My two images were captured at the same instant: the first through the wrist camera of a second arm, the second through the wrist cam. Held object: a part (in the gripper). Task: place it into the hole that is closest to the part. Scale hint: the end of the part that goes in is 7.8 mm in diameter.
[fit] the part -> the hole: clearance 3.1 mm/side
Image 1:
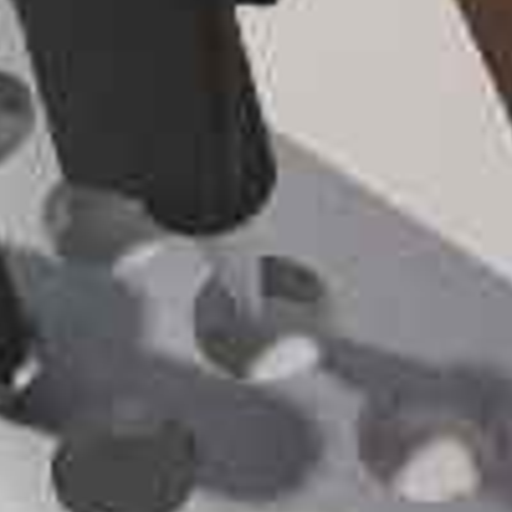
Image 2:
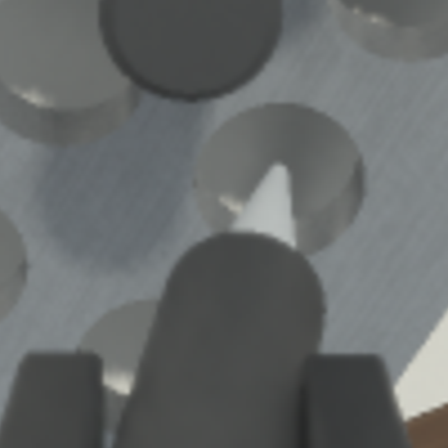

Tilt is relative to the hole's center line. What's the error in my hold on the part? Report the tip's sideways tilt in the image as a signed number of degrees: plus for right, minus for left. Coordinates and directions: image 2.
6.5°

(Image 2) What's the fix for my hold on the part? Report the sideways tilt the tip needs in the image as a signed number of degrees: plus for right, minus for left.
-6.5°

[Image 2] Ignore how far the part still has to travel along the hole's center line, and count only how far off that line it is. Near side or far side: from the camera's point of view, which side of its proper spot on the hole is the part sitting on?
Near side

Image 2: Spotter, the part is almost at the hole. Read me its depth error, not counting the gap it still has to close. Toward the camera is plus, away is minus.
+1.0 mm

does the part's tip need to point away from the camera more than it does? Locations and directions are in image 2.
no

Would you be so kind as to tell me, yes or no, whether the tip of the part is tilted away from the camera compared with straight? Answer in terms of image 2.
Yes
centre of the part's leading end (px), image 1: (253, 315)
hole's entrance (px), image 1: (263, 317)
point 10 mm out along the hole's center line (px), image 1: (258, 261)
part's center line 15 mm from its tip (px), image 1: (229, 245)
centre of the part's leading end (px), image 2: (278, 173)
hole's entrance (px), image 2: (279, 183)
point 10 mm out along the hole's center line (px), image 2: (283, 235)
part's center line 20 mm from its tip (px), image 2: (254, 265)
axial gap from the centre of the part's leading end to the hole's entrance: 0.3 mm
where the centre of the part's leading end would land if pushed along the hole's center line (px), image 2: (278, 172)
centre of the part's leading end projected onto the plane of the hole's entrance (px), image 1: (253, 317)
